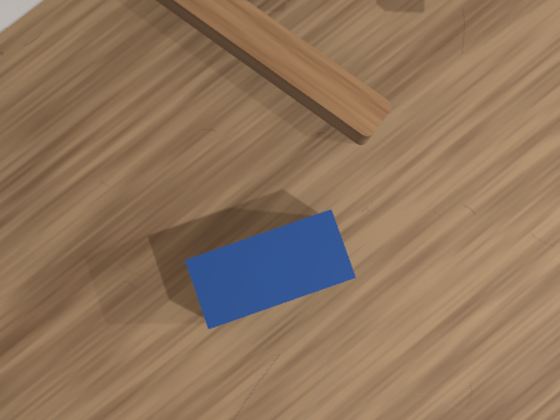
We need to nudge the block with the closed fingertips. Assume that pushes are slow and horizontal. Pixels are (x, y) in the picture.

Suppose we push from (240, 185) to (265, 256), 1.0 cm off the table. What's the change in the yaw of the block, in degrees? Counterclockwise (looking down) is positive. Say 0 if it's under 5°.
0
